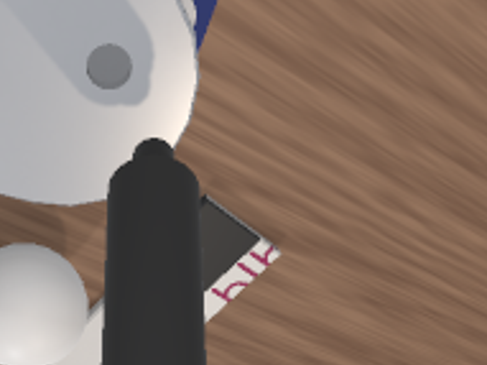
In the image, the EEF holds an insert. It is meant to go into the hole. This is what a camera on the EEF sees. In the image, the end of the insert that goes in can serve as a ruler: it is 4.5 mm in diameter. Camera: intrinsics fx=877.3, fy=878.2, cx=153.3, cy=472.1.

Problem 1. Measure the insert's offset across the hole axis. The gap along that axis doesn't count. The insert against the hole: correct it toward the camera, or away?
toward the camera

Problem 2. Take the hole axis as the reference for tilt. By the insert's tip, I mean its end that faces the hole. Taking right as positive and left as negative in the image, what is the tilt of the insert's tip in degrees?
6°

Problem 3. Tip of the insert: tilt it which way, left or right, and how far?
6° to the left

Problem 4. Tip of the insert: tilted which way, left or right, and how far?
6° to the right

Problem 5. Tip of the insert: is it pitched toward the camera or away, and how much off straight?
Toward, 9°

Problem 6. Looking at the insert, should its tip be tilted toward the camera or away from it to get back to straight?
away

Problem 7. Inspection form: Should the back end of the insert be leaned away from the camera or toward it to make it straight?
The back end should be leaned 9° toward the camera.

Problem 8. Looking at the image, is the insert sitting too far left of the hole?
No

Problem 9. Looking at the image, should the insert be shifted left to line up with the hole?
Yes

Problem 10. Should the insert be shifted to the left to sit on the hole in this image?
Yes
